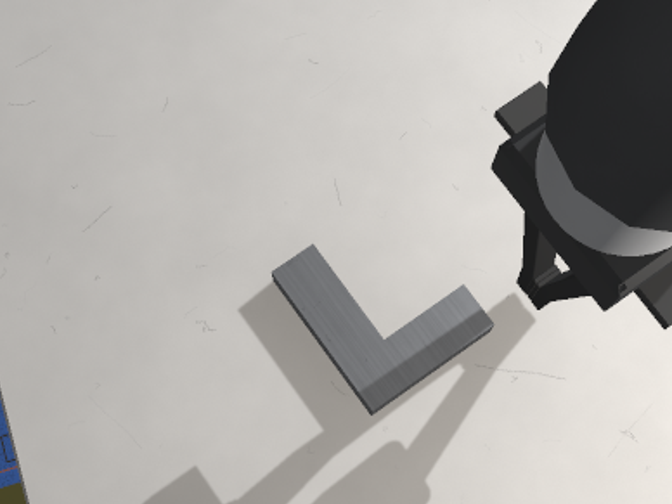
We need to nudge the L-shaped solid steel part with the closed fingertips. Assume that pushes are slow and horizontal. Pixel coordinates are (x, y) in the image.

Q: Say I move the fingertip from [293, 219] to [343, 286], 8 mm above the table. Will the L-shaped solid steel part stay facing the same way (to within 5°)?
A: Yes
